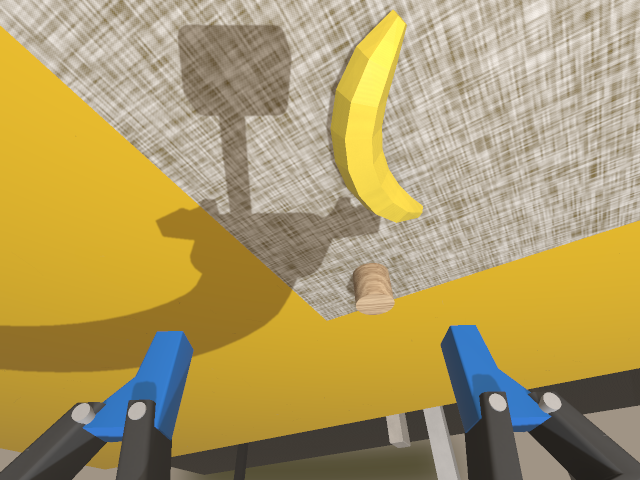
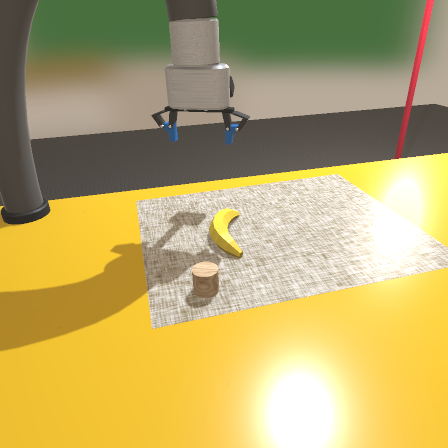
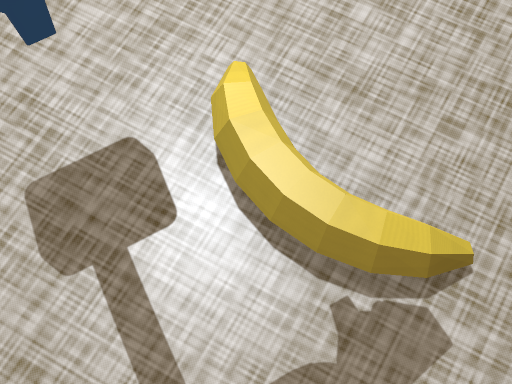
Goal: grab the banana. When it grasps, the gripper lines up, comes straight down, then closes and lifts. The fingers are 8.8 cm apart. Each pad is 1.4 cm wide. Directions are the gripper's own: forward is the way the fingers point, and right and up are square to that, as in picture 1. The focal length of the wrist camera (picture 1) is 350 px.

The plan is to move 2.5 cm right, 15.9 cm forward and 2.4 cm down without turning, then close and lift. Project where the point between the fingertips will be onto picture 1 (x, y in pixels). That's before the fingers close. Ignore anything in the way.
(349, 148)

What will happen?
It's held firmly, and lifts cleanly.
